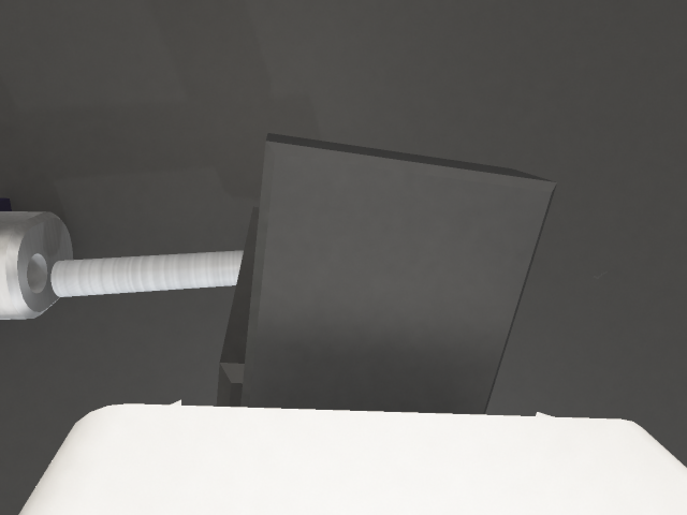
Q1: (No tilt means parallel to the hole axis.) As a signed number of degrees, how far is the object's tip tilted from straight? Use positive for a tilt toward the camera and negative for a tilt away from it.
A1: -3°

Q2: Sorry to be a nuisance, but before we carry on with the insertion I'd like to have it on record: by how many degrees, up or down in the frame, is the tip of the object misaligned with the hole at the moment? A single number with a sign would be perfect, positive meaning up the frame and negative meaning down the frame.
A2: -3°

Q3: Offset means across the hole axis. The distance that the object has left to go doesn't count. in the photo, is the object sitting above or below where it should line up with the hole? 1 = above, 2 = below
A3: 2

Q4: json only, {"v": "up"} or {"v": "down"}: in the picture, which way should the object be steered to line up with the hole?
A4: {"v": "up"}

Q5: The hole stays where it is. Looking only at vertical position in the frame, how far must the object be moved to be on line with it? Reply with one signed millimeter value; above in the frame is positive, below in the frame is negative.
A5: +2 mm

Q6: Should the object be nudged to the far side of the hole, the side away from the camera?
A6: No
